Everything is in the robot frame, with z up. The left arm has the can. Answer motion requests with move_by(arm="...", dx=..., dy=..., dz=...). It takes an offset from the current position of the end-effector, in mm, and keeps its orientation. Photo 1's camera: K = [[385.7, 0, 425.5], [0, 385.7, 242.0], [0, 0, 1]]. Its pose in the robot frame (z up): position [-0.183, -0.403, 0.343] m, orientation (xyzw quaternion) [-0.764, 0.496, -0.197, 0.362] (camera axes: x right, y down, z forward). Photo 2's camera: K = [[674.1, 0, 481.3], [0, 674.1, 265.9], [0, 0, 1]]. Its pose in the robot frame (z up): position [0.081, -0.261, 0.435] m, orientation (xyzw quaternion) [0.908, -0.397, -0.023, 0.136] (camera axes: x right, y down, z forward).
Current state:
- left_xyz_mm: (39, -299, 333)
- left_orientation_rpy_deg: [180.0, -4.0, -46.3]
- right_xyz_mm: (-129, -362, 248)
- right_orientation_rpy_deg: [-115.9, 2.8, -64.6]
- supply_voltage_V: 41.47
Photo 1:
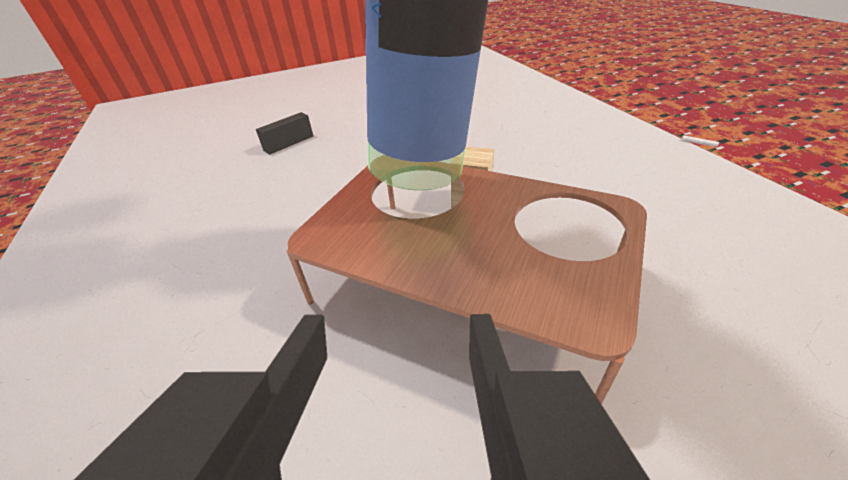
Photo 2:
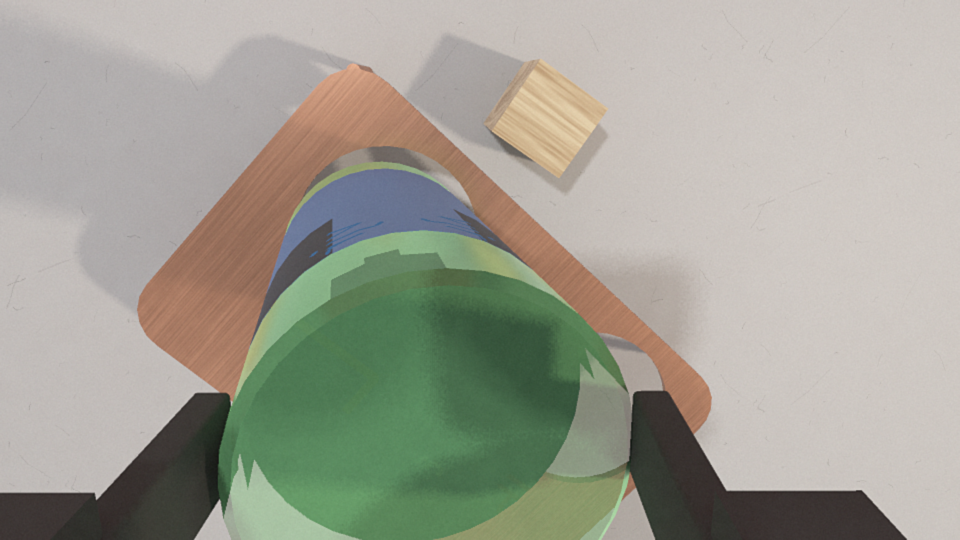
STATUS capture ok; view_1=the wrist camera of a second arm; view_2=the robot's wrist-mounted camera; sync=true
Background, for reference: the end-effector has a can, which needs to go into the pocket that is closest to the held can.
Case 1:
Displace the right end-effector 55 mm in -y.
move_by(arm="right", dx=0, dy=-55, dz=0)
